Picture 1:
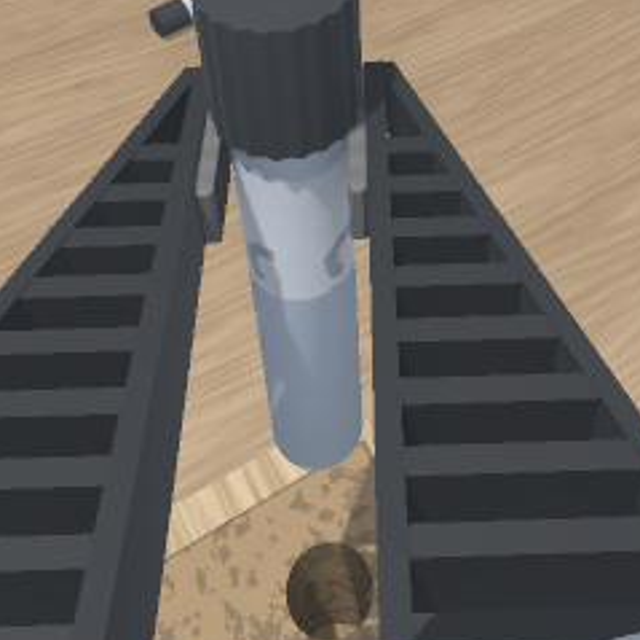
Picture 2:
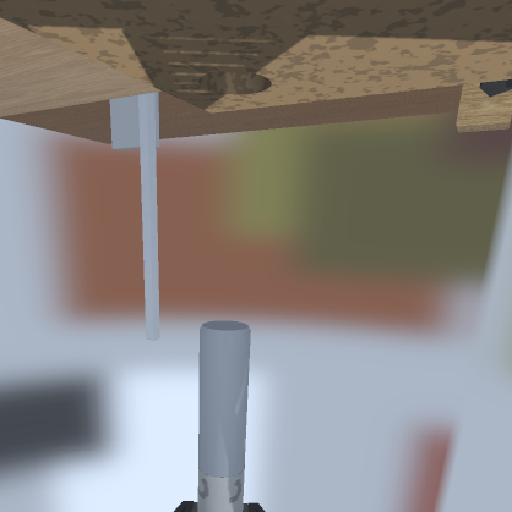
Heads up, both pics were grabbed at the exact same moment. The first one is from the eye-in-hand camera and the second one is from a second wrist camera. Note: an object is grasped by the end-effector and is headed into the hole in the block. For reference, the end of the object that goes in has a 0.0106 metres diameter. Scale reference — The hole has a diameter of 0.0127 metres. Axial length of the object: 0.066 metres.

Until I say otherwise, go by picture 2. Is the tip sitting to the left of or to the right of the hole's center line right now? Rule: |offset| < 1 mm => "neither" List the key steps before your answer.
Tip at (225, 325), hole at (235, 83)
Gap along the axis ≈ 42.8 mm
Pushed straight in, it lands at (231, 84)
Its miss has a component of 3.1 px to the left
Scale that way ≈ 5.76 px/mm
Offset = 3.1 / 5.76 = 0.5 mm
Answer: neither
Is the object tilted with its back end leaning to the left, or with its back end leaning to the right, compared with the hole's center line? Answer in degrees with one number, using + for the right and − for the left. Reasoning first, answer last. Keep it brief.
Tip at (225, 325)
30 mm back along its center line: (221, 454)
If it were straight, that would be at (221, 454)
The difference has a component of 0.1 px to the right
At about 4.4 px/mm, that's 0.1 / 4.4 = 0.0 mm
Its back end leans asin(0.0 / 30) = 0° that way
Answer: 0
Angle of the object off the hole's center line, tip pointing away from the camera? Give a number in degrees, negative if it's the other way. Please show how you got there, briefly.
Tip at (225, 325)
30 mm back along its center line: (221, 454)
If it were straight, that would be at (221, 454)
The difference has a component of 0.0 px nearer to the camera
At about 2.19 px/mm, that's 0.0 / 2.19 = 0.0 mm
Its back end leans asin(0.0 / 30) = 0° that way
Answer: 0
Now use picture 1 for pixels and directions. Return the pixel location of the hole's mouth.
(329, 589)
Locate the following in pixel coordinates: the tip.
(318, 428)
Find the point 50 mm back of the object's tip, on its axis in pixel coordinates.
(288, 126)
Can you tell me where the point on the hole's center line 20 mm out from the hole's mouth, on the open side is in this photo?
(323, 523)
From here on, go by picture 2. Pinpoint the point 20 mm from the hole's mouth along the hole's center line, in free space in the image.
(231, 206)
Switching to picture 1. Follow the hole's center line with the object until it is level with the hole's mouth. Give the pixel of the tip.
(333, 586)
